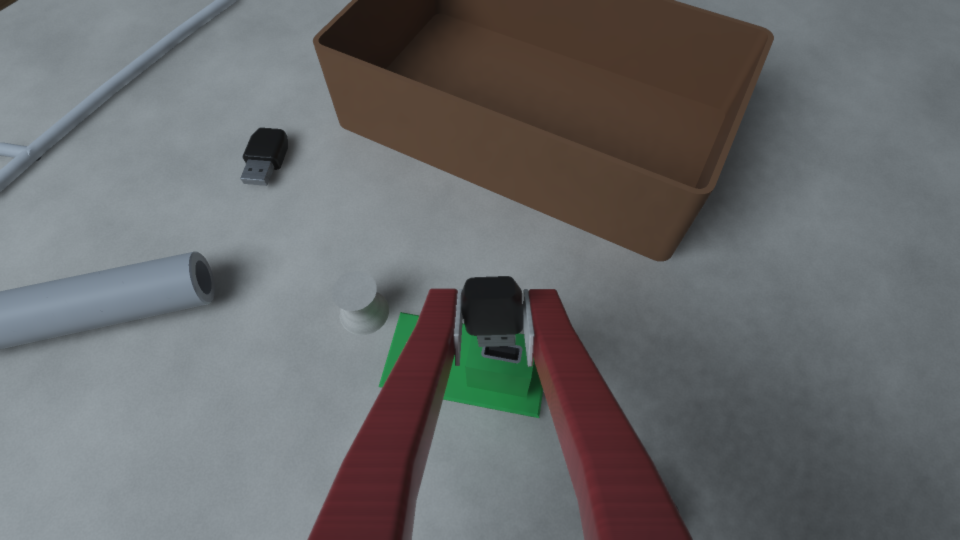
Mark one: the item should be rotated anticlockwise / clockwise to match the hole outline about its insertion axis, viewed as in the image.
clockwise
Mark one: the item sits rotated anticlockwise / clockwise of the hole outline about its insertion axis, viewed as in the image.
anticlockwise
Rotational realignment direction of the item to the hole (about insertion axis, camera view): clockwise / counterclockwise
clockwise
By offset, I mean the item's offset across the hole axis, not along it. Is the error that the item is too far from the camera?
No
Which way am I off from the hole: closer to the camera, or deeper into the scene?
Closer to the camera.
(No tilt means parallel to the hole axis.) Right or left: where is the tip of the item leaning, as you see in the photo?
right
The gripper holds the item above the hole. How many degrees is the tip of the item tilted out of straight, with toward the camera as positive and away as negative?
+6°
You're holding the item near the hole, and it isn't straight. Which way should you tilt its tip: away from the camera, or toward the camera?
away
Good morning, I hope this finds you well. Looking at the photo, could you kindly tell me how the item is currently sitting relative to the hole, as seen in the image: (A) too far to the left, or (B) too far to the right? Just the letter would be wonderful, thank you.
A
